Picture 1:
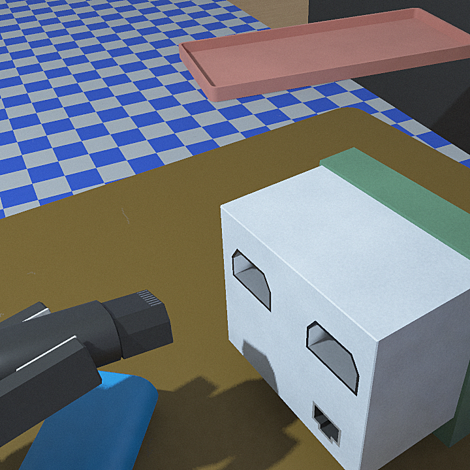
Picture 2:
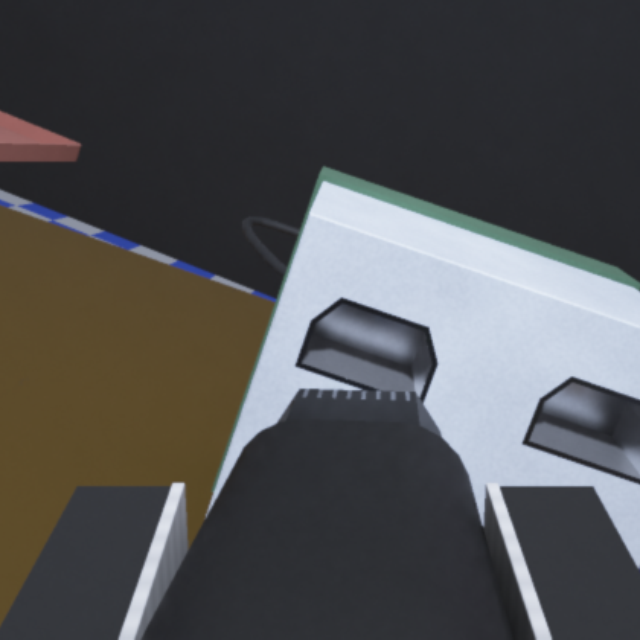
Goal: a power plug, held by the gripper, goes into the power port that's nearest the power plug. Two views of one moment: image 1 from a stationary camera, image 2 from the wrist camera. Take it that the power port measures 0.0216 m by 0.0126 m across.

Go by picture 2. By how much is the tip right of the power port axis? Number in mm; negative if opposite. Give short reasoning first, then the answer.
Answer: Tip at (357, 437), power port at (371, 350)
Gap along the axis ≈ 34.2 mm
Pushed straight in, it lands at (358, 344)
Its miss has a component of 13.2 px left
Scale that way ≈ 5.72 px/mm
Offset = 13.2 / 5.72 = 2.3 mm
Answer: -2.3
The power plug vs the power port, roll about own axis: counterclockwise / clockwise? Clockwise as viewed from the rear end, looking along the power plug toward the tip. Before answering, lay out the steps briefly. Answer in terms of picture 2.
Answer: Across its tip, its midline runs from (274, 434) to (440, 440)
Matched to the power port, that would run from (279, 408) to (435, 466)
So it's rolled about 19° counterclockwise
Answer: counterclockwise
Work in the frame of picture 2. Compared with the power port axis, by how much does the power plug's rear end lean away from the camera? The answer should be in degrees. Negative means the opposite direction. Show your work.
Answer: If it were straight, the power plug would be seen about 26° from end-on
It's seen about 20° from end-on
Its rear end leans 26 - 20 = 6° toward the camera, so its tip points away from the camera
Answer: -6
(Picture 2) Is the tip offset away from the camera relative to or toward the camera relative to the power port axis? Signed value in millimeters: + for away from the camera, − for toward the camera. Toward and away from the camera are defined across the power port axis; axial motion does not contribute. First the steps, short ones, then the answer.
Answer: Picture 2: tip at (357, 437), power port at (371, 350)
Picture 1: tip at (158, 313), power port at (250, 277)
Let g be the gap along the axis, d the offset away from picture 2's camera, and s the offset to the right in picture 2
s ≈ -2.3 mm
In picture 2 it looks 10.7 mm out along the axis: 0.34 g + 0.94 d + 0.02 s = 10.7
In picture 1 it looks 31.8 mm out along the axis: 0.91 g + 0.18 d - 0.37 s = 31.8
Solving: g = 34.2 mm, d = -0.9 mm
Answer: -0.9
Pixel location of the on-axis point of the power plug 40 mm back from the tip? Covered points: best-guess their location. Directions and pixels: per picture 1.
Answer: (32, 353)
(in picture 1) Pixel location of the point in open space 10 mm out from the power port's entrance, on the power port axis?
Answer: (226, 288)
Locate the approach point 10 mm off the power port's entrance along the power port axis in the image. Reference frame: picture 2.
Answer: (372, 372)
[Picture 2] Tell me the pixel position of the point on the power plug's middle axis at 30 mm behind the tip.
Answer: (341, 562)
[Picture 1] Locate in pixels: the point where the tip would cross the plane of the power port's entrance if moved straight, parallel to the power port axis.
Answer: (246, 272)
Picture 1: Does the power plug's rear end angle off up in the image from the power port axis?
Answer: yes
